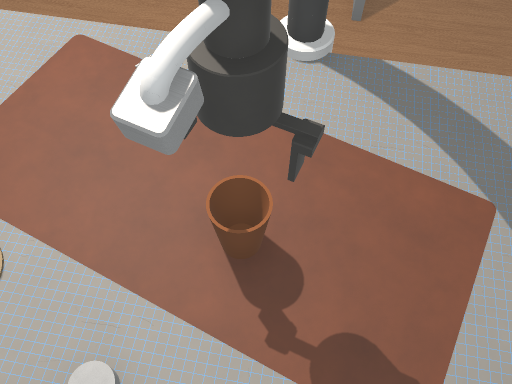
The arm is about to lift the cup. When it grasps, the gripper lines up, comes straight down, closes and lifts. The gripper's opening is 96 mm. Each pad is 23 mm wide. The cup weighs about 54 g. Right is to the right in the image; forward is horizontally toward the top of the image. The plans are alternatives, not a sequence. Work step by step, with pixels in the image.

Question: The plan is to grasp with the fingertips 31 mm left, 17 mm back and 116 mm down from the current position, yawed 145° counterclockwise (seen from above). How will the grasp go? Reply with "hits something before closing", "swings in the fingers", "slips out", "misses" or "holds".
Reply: Open fingertips: (192, 193) and (235, 265)
Their height above the table: 65 mm
Way in: clear.
The fingers overlap it by 23 mm from their tips.
They meet a corner or a slope.
That's too steep for friction to hold.
Answer: slips out

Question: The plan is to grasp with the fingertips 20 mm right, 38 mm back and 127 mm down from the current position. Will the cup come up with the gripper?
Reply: Open fingertips: (221, 233) and (305, 269)
Their height above the table: 54 mm
Way in: a finger hits the cup at (211, 220).
Answer: No.

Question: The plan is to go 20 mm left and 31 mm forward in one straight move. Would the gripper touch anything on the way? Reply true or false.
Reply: Path of the gripper's tip: (240, 149) to (218, 120)
Height above the table: 181 mm to 181 mm
Nothing is in the way.
Answer: false

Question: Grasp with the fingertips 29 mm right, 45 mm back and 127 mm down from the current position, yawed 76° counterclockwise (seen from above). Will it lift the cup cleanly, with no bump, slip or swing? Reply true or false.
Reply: Open fingertips: (241, 292) and (298, 225)
Their height above the table: 54 mm
Way in: clear.
Between the pads: nothing. They close 8 mm to the side of it.
Answer: false

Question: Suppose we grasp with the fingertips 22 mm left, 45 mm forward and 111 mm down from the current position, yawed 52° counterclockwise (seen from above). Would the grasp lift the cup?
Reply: Open fingertips: (183, 192) and (262, 159)
Their height above the table: 70 mm
Way in: clear.
Between the pads: nothing. They close 3 mm to the side of it.
Answer: No

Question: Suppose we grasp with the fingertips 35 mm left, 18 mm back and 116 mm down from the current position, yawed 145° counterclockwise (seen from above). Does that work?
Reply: Open fingertips: (189, 194) and (231, 266)
Their height above the table: 65 mm
Way in: clear.
The fingers overlap it by 24 mm from their tips.
They meet a corner or a slope.
That's too steep for friction to hold.
Answer: No.

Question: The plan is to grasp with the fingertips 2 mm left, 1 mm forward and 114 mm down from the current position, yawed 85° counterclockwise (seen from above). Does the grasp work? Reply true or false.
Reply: Open fingertips: (217, 248) and (263, 179)
Their height above the table: 67 mm
Way in: clear.
The fingers overlap it by 22 mm from their tips.
Width at the pads: 67 mm
Once gripped, the pads press on it head-on.
Weight: about 54 g
Center of mass: (240, 223), 3 mm horizontally from the middle of where it's gripped
The pads can hold that.
Answer: true

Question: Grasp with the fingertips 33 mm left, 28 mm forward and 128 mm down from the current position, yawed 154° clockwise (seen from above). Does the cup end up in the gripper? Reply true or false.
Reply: Open fingertips: (171, 197) and (257, 196)
Their height above the table: 52 mm
Way in: a finger hits the cup at (263, 187).
Answer: false
